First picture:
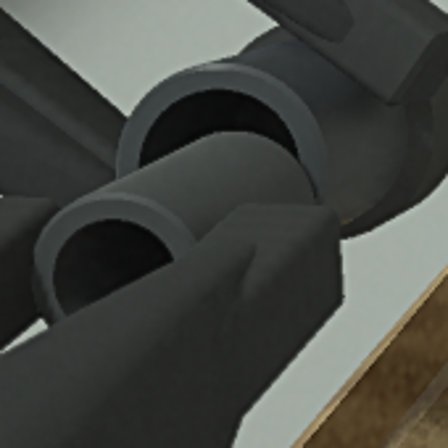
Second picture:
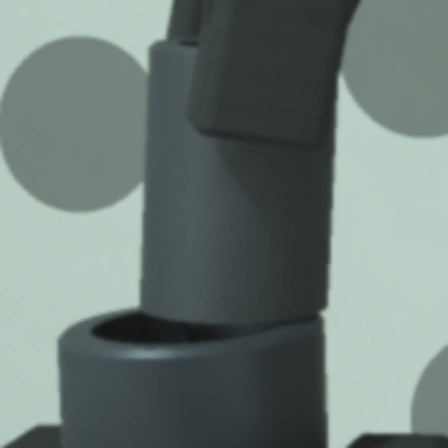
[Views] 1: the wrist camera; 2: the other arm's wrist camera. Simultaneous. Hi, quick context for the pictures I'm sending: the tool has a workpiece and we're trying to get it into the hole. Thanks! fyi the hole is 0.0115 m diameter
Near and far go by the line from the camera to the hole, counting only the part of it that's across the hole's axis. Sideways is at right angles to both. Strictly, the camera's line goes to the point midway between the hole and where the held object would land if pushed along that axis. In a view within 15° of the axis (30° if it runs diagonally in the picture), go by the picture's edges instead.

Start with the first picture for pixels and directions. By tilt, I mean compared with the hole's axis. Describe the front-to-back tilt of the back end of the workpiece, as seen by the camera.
Leaning away from the camera

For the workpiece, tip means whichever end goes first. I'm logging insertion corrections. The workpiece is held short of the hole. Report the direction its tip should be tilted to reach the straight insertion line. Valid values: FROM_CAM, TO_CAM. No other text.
FROM_CAM

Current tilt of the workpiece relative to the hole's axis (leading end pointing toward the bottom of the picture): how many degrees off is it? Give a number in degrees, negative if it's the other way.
-4

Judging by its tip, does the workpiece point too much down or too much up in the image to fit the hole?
up

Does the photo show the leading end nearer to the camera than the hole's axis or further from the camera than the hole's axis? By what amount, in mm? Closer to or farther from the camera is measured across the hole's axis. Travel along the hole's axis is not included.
Nearer, 0.4 mm

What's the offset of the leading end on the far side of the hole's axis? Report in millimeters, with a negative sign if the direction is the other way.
-0.4
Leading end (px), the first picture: [237, 208]
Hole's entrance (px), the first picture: [219, 169]
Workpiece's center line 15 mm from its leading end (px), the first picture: [131, 271]
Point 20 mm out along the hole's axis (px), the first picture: [69, 228]
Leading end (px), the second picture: [235, 305]
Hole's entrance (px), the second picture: [194, 322]
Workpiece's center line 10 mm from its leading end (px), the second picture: [242, 153]
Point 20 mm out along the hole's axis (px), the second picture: [182, 7]
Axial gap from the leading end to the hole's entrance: 0.5 mm
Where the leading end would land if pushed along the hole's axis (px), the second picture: [236, 313]
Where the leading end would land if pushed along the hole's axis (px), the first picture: [241, 206]
